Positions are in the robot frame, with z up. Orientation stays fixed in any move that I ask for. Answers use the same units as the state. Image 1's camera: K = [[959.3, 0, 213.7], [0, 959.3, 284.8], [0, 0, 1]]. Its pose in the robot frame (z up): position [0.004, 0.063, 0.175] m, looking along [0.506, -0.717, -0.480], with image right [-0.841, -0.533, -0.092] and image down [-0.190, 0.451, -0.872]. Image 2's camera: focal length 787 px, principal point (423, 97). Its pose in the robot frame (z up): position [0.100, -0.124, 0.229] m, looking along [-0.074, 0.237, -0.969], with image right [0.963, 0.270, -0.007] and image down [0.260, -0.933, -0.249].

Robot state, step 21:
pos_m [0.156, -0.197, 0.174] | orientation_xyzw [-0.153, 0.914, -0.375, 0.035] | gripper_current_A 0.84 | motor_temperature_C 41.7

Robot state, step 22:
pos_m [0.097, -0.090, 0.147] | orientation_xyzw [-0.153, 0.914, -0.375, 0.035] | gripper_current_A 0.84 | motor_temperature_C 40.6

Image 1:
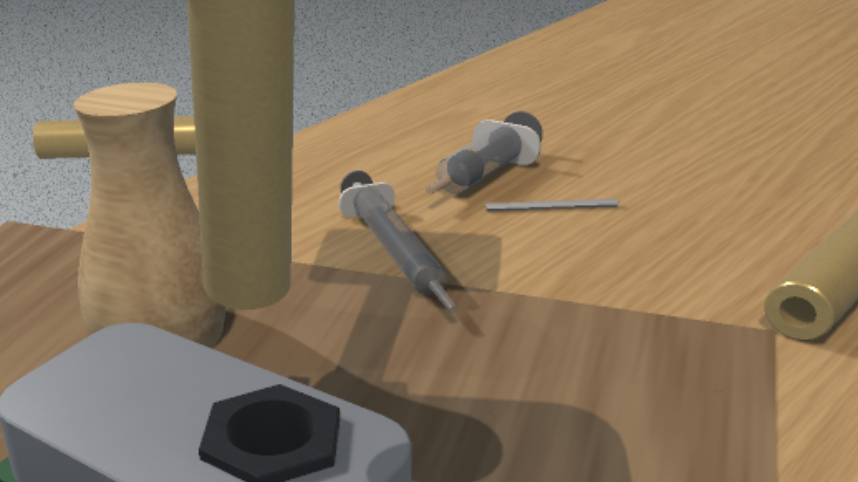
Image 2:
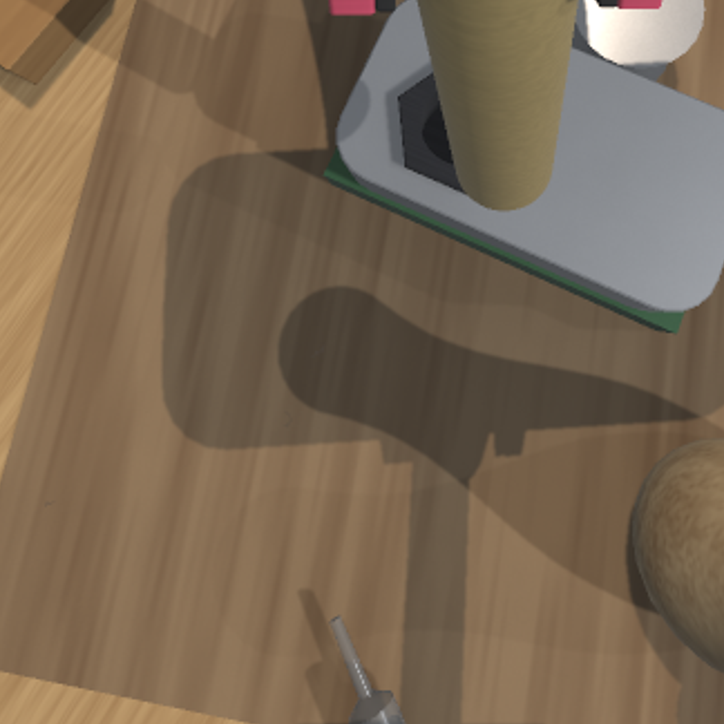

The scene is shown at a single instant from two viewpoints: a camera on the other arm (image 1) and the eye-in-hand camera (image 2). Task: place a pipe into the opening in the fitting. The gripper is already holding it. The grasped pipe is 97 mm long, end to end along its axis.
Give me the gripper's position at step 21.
[0.156, -0.197, 0.174]

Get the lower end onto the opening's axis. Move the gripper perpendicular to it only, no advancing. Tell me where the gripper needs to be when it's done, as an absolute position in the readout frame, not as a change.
[0.086, -0.078, 0.147]

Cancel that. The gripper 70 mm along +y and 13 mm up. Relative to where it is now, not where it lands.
[0.000, 0.070, 0.013]
